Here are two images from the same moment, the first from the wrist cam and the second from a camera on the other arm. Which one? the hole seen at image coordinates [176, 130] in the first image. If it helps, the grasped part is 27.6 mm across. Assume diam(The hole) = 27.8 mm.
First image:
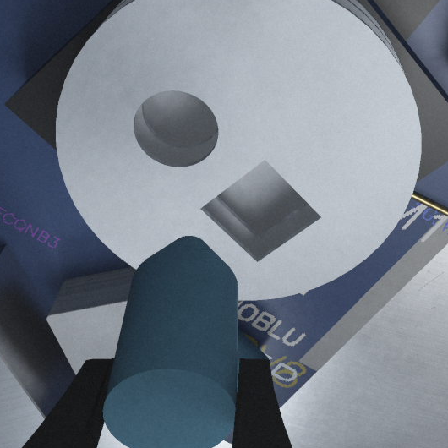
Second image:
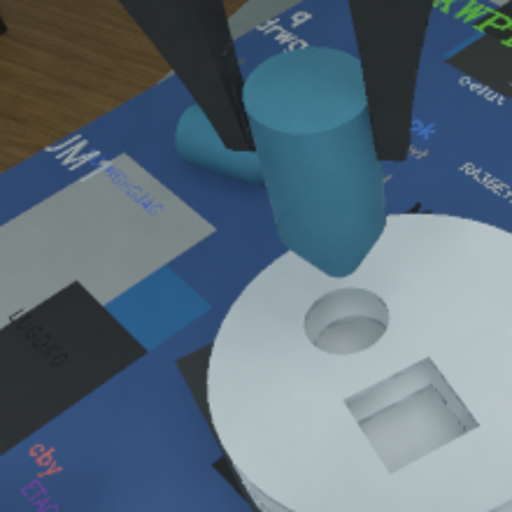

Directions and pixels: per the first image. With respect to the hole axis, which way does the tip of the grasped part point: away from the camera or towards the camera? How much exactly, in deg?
towards, 1 deg
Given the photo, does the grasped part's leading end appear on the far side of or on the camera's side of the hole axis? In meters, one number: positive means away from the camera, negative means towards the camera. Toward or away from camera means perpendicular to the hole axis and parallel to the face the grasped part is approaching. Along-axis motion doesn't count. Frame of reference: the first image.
0.0125
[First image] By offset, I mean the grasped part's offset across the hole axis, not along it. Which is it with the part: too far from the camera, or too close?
Too far from the camera, 12.5 mm.
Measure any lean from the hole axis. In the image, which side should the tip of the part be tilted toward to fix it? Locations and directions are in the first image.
Right
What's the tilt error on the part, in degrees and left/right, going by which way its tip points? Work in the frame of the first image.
3° left
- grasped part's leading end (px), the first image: (189, 250)
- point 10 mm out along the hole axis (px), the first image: (171, 143)
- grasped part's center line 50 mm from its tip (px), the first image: (172, 392)
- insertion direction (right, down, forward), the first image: [0.00, -0.49, 0.87]
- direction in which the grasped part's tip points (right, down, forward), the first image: [-0.05, -0.51, 0.86]
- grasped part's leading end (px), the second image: (339, 262)
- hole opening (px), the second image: (346, 320)
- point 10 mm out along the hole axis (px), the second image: (341, 300)
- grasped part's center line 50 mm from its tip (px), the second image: (312, 112)
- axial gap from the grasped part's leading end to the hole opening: 0.0454 m
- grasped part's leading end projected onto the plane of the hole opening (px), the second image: (363, 362)
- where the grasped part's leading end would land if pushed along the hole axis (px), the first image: (207, 172)
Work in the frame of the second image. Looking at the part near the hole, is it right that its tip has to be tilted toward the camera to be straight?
Yes
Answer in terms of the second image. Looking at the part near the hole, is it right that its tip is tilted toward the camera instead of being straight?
No
